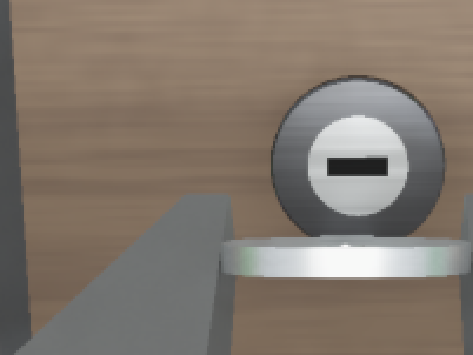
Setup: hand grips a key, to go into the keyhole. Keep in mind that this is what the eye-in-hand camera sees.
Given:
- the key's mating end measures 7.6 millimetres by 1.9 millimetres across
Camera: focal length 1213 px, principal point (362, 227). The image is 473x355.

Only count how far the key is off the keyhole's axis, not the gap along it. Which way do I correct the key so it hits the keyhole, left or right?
right
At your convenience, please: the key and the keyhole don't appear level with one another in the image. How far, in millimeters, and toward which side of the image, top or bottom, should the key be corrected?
Toward the top, 10 mm
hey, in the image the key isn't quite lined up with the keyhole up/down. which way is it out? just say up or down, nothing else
down
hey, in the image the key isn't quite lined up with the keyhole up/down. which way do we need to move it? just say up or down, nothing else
up
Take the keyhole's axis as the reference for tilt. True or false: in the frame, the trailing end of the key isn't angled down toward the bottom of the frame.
True
